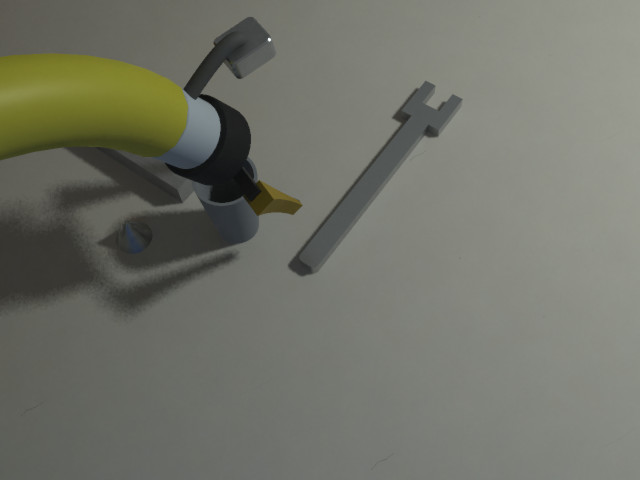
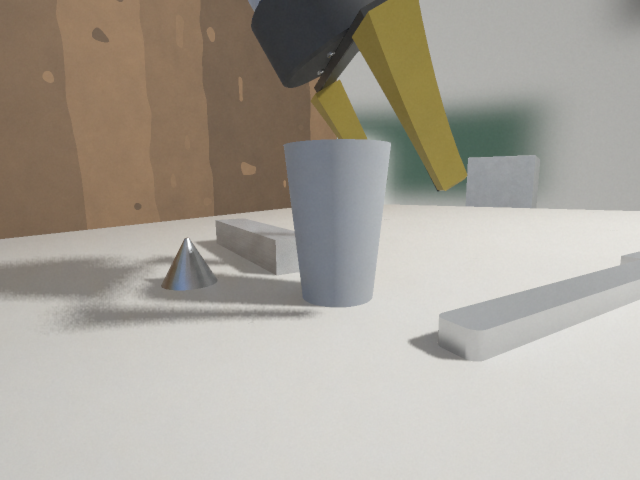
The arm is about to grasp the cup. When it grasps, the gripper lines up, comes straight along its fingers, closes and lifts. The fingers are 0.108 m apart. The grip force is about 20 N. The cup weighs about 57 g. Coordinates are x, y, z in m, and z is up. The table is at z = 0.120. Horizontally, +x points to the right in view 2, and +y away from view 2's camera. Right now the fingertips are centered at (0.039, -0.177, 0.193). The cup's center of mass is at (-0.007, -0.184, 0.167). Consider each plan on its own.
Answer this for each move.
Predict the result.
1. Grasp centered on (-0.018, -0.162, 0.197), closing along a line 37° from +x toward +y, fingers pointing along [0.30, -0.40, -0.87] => It slips out as the fingers close.
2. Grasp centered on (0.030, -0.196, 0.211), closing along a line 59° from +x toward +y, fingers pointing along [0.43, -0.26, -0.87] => A finger catches its edge, and pushes it aside.
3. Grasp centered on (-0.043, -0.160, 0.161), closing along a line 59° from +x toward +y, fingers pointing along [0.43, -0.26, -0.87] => The fingers miss it, and close on air.
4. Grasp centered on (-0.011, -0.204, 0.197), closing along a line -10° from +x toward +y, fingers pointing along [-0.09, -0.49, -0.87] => It's held firmly, and lifts cleanly.
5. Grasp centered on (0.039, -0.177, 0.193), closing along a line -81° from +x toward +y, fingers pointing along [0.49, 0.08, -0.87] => It slips out of the fingers as they lift.
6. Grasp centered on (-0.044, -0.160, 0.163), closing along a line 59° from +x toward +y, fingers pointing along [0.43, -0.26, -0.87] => The fingers miss it, and close on air.
